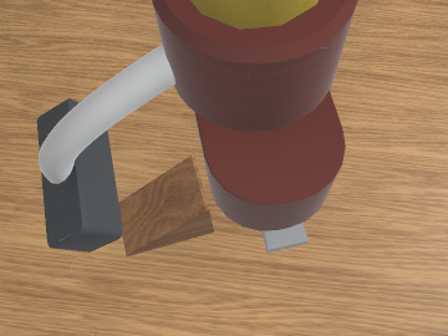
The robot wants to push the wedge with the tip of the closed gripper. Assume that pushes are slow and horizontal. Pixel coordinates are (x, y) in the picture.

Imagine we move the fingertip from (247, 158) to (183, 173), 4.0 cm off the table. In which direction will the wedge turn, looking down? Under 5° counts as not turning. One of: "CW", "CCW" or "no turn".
CCW
